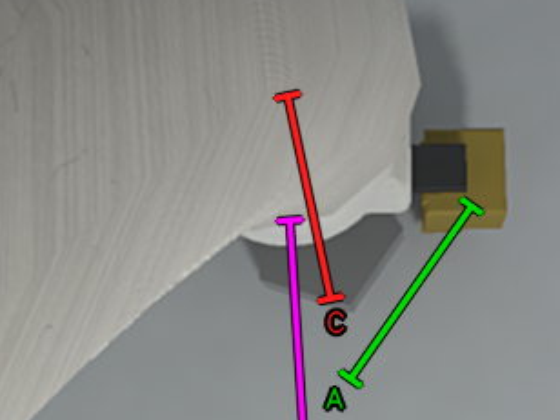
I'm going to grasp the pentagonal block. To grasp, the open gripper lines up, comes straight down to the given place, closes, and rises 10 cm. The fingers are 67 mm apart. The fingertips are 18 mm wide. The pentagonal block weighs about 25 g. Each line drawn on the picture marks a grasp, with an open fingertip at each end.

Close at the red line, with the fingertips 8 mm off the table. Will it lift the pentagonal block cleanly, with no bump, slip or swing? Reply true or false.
false
